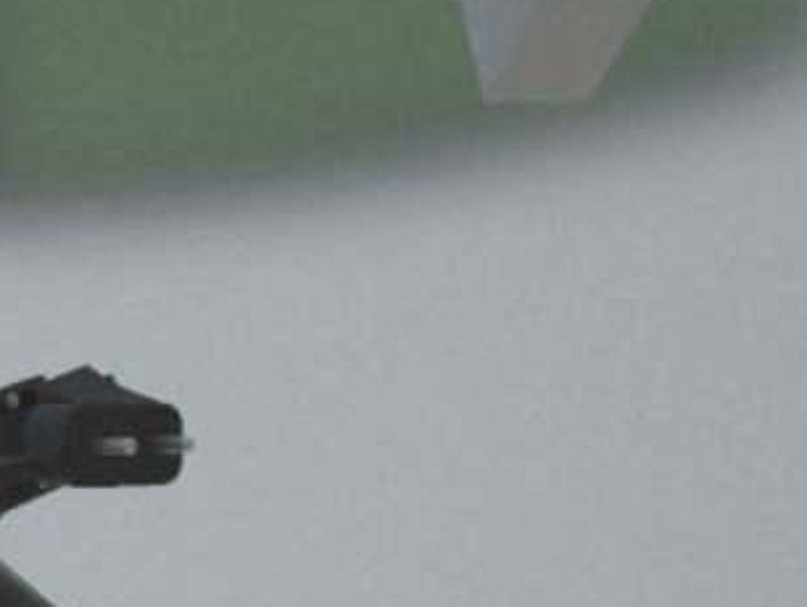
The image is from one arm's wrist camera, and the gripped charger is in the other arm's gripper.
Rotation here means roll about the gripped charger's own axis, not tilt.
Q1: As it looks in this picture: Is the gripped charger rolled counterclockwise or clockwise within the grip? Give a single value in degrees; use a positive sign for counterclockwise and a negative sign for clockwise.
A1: -19

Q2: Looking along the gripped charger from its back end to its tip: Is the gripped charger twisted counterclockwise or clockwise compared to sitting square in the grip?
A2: Counterclockwise

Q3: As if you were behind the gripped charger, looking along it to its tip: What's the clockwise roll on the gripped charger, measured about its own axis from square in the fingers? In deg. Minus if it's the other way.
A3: -19

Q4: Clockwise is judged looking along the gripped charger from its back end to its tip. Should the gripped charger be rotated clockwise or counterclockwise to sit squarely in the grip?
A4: Clockwise
